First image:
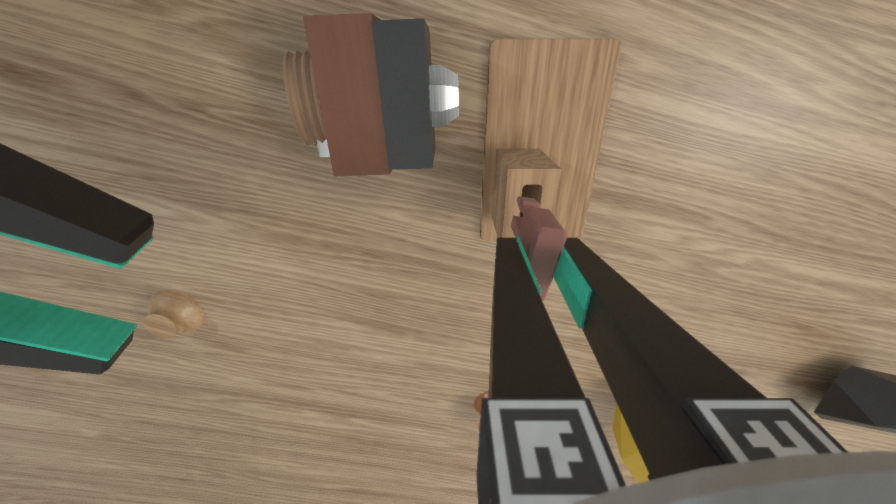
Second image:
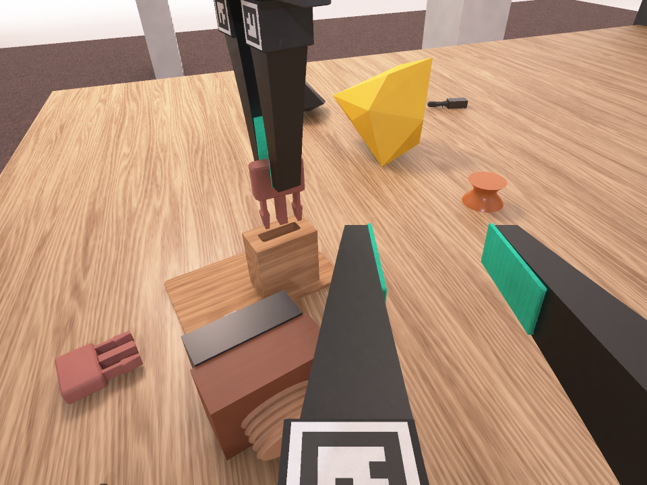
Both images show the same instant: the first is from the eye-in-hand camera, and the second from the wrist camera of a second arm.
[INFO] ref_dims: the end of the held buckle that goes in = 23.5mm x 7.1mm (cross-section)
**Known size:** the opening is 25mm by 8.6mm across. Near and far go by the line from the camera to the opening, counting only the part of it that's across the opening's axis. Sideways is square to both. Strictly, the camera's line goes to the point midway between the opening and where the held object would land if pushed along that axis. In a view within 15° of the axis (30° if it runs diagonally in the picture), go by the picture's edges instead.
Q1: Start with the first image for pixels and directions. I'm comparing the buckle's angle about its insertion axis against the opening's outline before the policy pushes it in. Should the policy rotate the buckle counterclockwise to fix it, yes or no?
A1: Yes.

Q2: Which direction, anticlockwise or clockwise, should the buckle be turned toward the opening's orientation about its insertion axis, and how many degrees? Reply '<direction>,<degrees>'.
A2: anticlockwise,8

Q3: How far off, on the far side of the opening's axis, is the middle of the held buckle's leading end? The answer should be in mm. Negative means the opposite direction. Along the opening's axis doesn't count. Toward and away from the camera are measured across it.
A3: -3.4

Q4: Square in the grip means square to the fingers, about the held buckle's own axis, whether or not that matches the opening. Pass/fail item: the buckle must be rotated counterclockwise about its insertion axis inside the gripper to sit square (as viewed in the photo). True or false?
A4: True
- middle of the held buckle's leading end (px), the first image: (519, 221)
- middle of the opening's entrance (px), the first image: (529, 211)
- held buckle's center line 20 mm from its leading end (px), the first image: (530, 243)
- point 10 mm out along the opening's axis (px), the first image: (534, 220)
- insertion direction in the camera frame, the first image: [0.00, -0.48, 0.88]
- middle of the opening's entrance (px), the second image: (279, 231)
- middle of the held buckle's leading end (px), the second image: (282, 221)
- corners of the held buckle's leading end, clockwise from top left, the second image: (262, 222), (297, 213), (302, 220), (265, 229)
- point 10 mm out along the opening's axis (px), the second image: (277, 217)
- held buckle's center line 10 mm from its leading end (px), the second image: (280, 206)
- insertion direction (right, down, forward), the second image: [0.03, 0.79, 0.61]
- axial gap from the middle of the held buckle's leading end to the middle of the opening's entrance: 11.2 mm
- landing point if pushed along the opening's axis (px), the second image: (283, 237)
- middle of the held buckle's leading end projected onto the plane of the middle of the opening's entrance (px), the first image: (515, 211)
